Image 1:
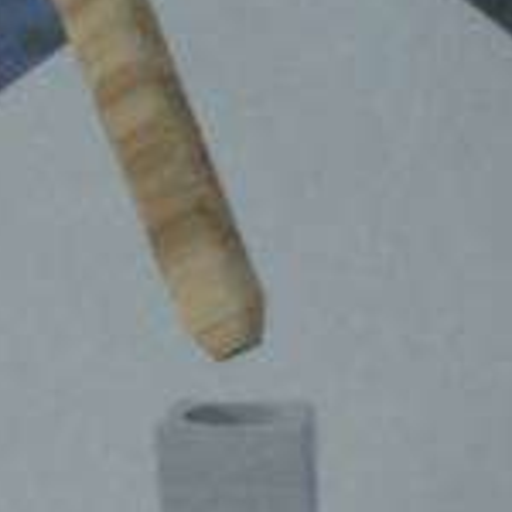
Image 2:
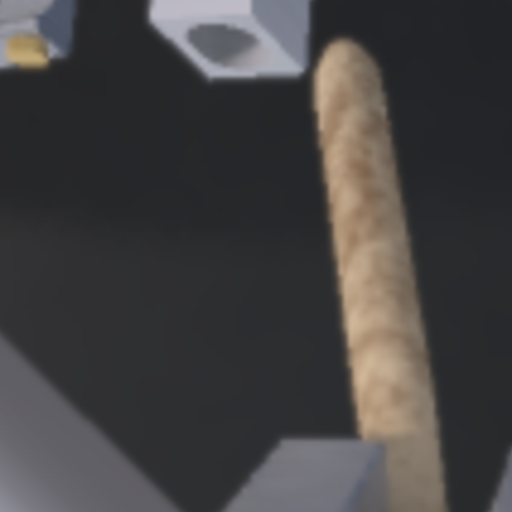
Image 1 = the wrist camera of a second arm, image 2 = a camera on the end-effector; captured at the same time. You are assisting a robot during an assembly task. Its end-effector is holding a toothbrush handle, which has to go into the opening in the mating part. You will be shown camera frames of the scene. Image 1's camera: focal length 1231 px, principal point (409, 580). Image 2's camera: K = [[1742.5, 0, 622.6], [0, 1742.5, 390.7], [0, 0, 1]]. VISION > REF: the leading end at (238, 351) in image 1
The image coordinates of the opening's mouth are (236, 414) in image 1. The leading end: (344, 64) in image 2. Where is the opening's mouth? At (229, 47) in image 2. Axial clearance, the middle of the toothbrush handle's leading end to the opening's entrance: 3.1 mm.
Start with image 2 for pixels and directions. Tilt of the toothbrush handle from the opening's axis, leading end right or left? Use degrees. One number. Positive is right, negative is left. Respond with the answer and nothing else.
-7

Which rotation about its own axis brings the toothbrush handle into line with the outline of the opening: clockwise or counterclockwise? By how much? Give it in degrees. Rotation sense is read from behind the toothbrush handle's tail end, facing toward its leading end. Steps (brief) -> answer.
Across its leading end, its midline runs from (325, 65) to (363, 63)
Matched to the opening, that would run from (326, 70) to (362, 58)
So it's rolled about 18° clockwise
Answer: counterclockwise, 18°

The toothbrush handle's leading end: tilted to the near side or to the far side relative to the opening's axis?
far side

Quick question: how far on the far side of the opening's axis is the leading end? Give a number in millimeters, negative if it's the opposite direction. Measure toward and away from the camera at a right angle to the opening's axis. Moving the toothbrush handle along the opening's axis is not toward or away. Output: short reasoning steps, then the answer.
Image 2: leading end at (344, 64), opening at (229, 47)
Image 1: leading end at (238, 351), opening at (236, 414)
Let g be the gap along the axis, d the offset away from image 2's camera, and s the offset to the right in image 2
s ≈ 10.3 mm
In image 2 it looks 0.2 mm out along the axis: 0.92 g + 0.39 d - 0.01 s = 0.2
In image 1 it looks 0.6 mm across the axis (right is positive): 0.83 d + 0.56 s = 0.6
Solving: g = 3.0 mm, d = -6.2 mm
Answer: -6.2
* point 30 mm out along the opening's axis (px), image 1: (215, 58)
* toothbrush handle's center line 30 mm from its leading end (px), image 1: (126, 63)
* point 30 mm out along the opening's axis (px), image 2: (203, 362)
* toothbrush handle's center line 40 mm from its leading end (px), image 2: (395, 408)
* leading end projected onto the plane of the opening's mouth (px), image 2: (346, 32)
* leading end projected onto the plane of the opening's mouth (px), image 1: (240, 381)
